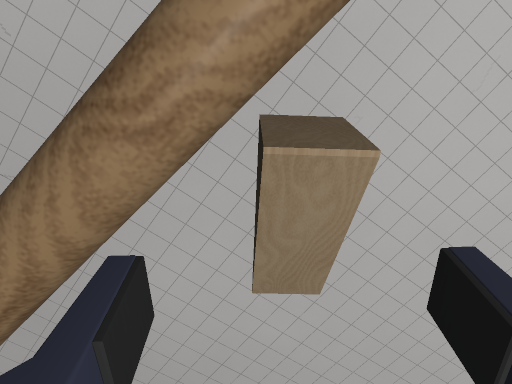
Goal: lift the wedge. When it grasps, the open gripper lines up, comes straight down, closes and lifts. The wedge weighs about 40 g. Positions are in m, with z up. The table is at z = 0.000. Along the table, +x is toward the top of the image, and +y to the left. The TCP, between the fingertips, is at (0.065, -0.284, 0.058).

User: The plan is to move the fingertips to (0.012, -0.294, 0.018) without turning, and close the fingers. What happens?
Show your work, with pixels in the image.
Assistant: Open fingertips: (211, 323) and (387, 318)
Their height above the table: 0.018 m
Way in: clear.
Between the pads: nothing. They close 0.011 m short of it.
Answer: The fingers miss it, and close on air.

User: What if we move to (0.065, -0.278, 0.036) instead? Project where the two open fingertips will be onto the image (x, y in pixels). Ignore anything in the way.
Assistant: (149, 244) and (385, 238)

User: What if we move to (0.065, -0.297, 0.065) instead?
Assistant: (195, 305) and (499, 297)
